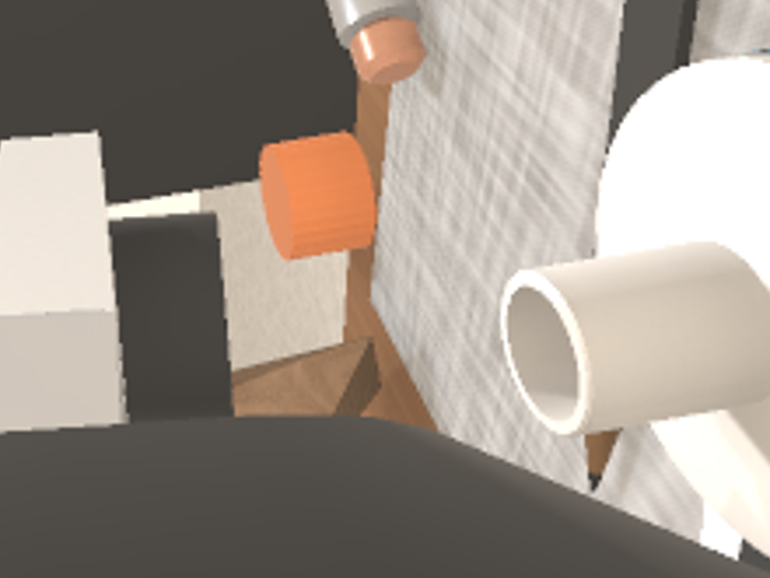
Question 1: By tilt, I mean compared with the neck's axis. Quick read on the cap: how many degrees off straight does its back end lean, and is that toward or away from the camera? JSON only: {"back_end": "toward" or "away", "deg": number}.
{"back_end": "away", "deg": 9}

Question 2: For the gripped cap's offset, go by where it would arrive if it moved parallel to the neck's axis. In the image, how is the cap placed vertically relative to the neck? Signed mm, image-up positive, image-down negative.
+8.7 mm

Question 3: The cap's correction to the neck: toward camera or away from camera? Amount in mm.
Away from camera, 4.5 mm.

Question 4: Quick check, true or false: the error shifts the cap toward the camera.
True

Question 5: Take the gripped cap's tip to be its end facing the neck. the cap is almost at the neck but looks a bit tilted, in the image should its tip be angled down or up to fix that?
its tip should be angled up.
